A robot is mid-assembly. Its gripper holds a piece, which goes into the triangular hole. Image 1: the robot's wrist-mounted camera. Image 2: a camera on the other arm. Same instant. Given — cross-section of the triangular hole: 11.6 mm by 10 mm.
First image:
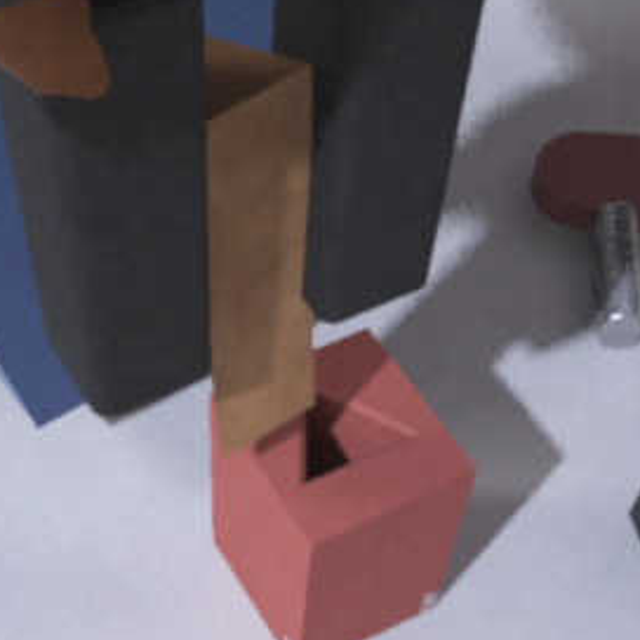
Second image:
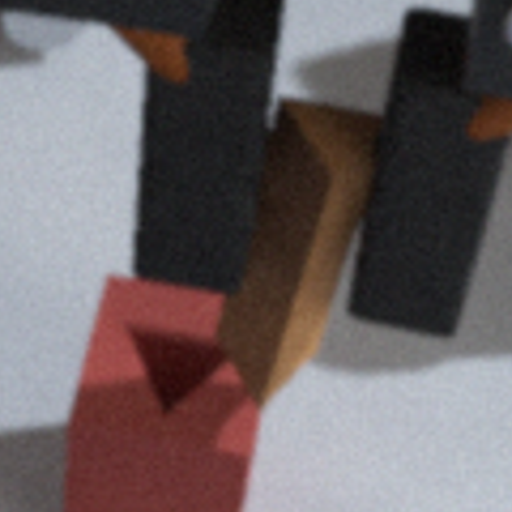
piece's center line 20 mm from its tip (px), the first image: (234, 231)
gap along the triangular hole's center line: 5 mm
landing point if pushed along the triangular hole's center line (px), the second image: (258, 396)
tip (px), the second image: (263, 366)
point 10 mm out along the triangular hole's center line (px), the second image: (183, 293)
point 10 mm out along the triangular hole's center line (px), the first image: (351, 352)
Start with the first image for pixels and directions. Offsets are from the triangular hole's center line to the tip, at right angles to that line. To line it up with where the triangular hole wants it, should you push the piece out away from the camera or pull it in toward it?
Push out
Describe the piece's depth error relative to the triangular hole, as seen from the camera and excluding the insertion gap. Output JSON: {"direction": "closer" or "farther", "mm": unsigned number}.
{"direction": "closer", "mm": 3}
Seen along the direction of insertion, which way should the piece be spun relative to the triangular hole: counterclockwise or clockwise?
It should be spun clockwise.
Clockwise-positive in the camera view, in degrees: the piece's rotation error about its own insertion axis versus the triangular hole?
-5°
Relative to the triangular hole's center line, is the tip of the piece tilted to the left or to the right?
right
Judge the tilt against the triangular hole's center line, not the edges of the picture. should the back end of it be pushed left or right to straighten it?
right
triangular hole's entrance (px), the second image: (176, 361)
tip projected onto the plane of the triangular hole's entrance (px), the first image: (249, 446)
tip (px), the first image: (250, 411)
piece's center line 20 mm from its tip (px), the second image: (306, 226)
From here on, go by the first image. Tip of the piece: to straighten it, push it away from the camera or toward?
Toward
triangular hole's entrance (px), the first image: (341, 431)
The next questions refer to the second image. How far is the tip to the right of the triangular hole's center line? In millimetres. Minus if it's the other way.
8
